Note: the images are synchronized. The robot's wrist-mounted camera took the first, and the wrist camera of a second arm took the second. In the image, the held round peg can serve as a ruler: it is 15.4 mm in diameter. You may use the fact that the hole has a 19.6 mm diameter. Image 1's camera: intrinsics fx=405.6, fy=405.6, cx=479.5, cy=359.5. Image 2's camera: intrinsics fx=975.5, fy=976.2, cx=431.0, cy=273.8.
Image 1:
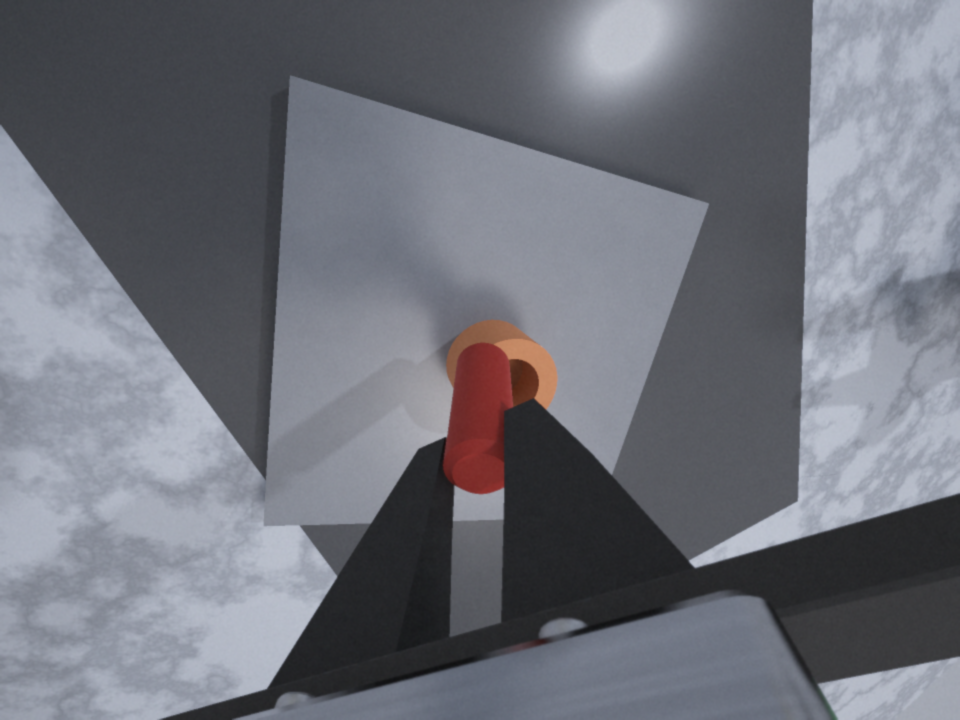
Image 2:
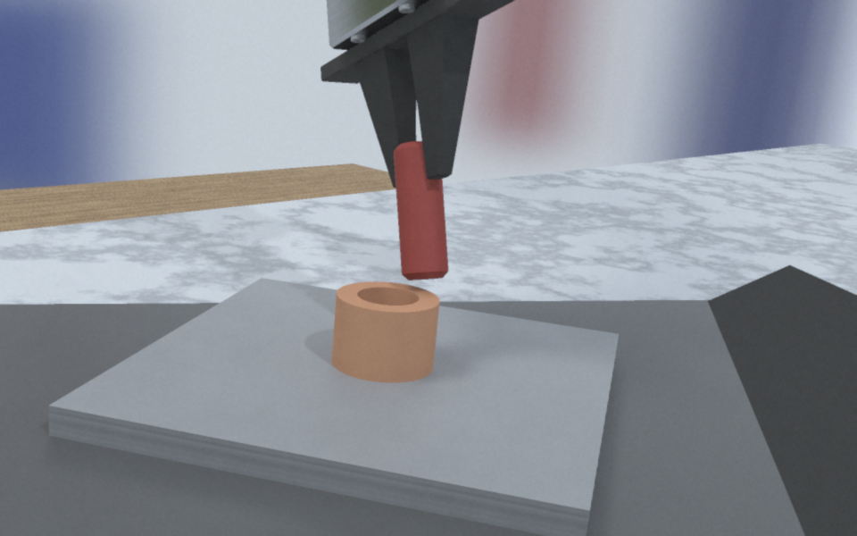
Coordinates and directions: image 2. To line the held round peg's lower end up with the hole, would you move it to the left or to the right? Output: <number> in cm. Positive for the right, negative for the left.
-1.1

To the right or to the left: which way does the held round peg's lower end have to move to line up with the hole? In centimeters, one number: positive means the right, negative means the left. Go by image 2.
-1.1

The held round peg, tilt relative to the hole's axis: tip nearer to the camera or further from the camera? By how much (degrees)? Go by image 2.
17 degrees nearer

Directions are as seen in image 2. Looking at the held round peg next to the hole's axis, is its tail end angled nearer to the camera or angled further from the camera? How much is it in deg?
17 degrees further

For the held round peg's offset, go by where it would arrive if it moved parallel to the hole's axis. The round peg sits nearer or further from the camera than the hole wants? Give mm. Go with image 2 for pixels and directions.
Further, 10 mm.

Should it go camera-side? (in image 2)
Yes.

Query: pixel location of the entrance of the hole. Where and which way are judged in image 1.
(510, 387)

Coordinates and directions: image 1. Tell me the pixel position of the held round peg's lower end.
(483, 362)

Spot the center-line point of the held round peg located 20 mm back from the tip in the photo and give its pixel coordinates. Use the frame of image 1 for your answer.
(482, 403)

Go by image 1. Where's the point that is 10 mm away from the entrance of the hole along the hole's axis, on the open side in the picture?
(522, 401)

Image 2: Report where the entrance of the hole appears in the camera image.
(388, 296)

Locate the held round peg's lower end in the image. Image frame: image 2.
(425, 279)

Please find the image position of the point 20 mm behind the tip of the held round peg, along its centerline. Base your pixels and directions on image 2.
(421, 217)

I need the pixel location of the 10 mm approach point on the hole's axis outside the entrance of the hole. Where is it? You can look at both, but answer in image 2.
(390, 265)

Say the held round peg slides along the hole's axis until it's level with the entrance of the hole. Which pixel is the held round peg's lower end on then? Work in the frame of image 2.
(424, 290)

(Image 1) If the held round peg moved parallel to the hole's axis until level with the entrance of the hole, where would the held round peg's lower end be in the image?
(479, 358)

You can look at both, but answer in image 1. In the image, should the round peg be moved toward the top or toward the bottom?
Bottom

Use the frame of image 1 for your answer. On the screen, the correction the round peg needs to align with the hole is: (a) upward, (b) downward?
(b) downward
